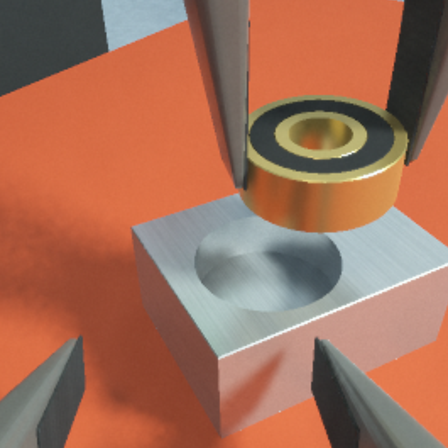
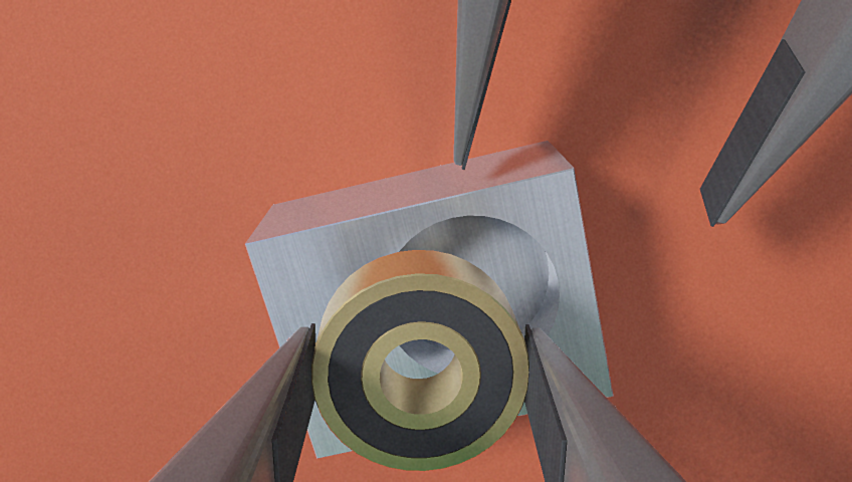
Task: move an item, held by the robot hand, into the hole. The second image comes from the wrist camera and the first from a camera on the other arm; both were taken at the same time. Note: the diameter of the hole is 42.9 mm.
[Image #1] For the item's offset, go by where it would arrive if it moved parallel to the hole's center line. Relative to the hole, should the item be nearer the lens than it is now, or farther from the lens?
Nearer
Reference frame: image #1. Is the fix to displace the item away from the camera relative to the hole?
No
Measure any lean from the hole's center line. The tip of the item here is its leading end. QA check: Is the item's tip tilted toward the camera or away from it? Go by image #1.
The tip is tilted 2° away from the camera.
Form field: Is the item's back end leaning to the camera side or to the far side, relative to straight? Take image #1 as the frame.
The back end leans 2° to the camera side.
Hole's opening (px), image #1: (267, 259)
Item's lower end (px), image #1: (316, 182)
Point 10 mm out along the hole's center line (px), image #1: (268, 231)
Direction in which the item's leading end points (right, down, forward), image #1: [0.07, 0.73, 0.68]
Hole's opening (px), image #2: (471, 300)
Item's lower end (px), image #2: (418, 344)
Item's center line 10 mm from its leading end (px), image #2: (420, 366)
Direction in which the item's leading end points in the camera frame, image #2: [-0.04, -0.29, 0.96]
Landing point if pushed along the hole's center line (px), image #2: (418, 300)
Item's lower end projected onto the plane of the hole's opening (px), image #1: (309, 251)
